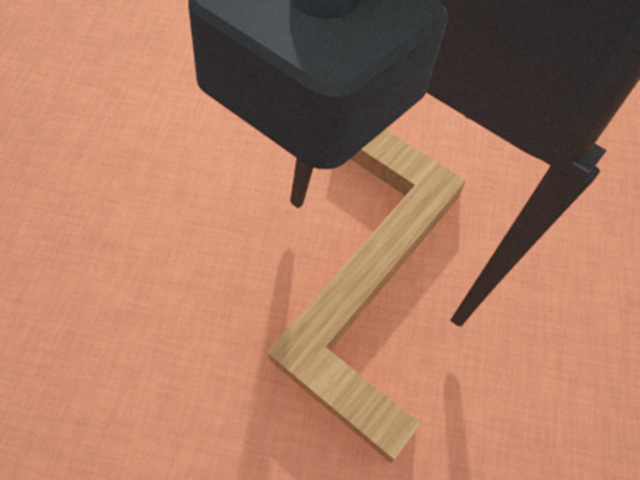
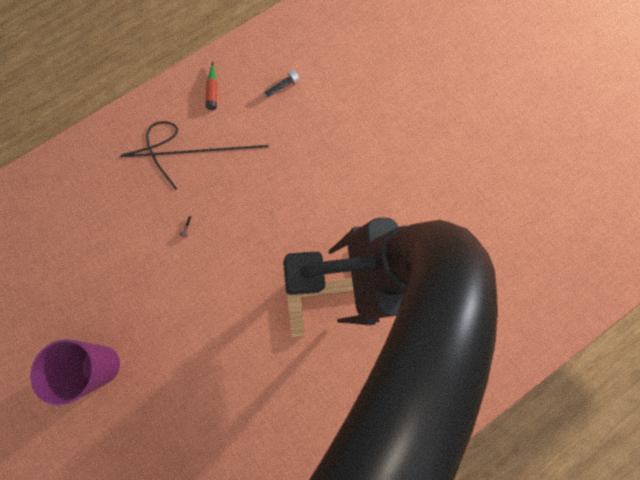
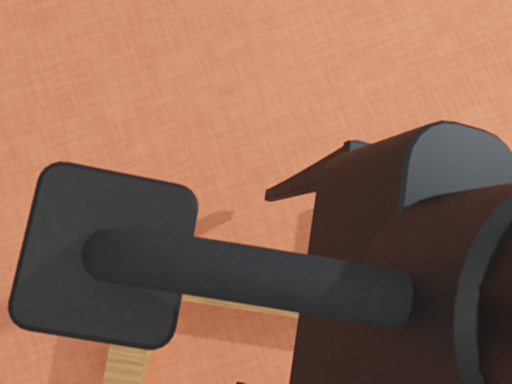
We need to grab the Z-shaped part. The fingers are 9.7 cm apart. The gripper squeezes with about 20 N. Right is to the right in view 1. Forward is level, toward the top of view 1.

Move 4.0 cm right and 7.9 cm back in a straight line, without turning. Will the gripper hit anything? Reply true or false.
true
